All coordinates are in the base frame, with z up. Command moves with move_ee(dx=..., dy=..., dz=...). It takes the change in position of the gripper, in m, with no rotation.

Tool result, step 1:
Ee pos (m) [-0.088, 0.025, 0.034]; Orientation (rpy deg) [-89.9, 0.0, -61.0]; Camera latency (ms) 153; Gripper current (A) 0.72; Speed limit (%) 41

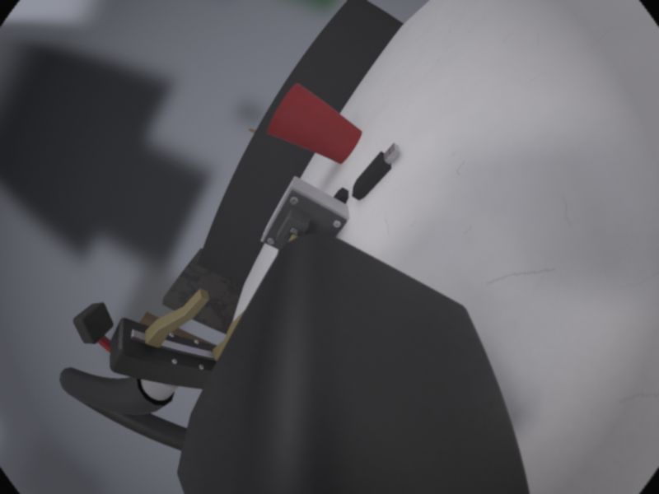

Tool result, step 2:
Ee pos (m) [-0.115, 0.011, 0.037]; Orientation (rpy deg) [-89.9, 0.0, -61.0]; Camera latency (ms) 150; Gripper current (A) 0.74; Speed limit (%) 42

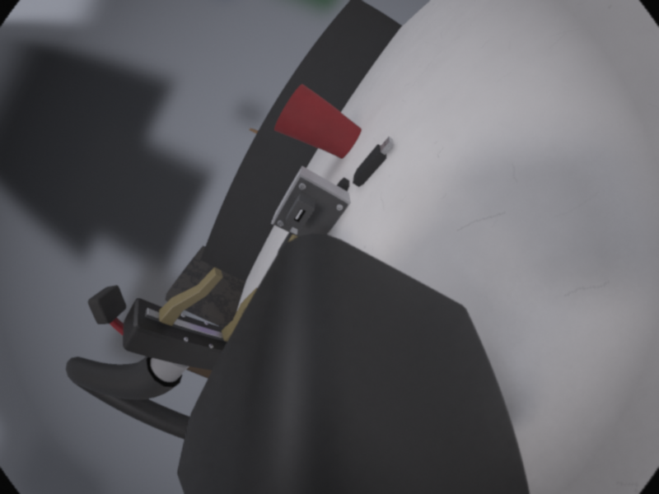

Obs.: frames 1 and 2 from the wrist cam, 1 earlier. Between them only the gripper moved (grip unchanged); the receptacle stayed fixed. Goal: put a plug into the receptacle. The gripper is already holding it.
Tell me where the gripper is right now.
[-0.115, 0.011, 0.037]
